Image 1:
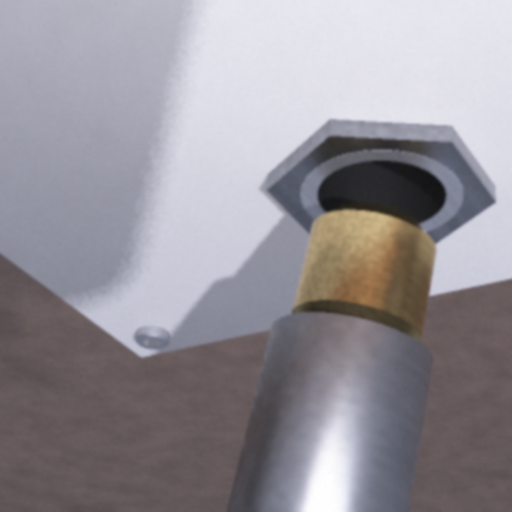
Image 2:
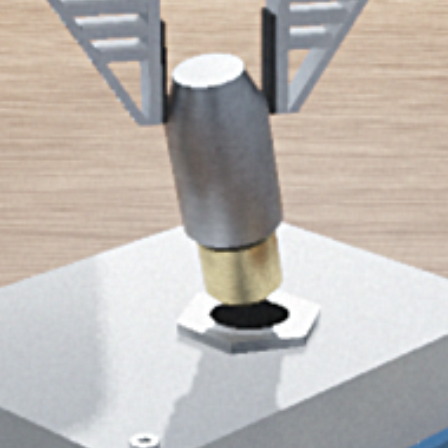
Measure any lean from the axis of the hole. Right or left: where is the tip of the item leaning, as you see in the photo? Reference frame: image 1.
right
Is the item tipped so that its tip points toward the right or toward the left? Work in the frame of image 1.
Its tip points toward the right.
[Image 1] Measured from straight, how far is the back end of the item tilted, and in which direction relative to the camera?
6°, away from the camera
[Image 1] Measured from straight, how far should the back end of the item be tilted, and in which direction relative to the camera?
6°, toward the camera
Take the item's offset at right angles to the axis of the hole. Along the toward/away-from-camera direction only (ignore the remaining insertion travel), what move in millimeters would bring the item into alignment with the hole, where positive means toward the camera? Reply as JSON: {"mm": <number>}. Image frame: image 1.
{"mm": -0.7}
